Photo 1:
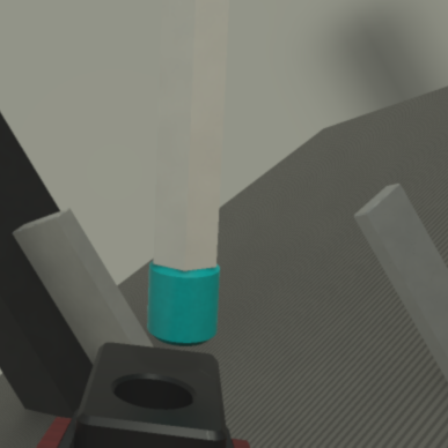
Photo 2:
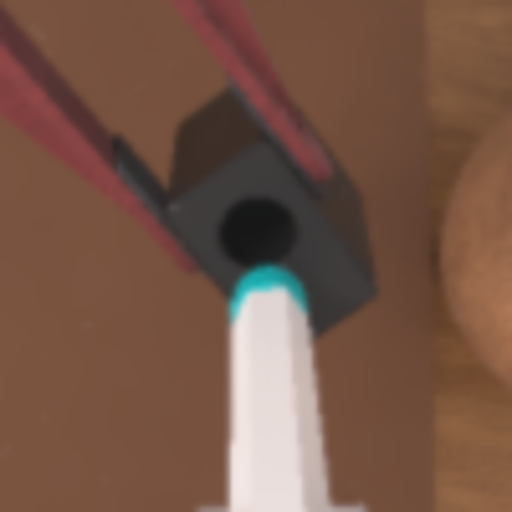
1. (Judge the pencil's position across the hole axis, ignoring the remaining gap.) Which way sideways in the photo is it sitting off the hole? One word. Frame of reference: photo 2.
right
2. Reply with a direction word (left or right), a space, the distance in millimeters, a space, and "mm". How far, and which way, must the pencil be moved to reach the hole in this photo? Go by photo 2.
left 1.6 mm
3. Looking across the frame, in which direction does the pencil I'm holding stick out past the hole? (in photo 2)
To the right.
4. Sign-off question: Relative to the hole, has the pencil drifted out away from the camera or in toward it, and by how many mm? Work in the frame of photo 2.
Out away from the camera, 7.9 mm
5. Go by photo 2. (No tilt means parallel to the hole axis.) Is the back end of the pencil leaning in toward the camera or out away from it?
toward
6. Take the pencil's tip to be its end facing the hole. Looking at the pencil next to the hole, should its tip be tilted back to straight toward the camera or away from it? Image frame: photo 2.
Its tip should be tilted back toward the camera.
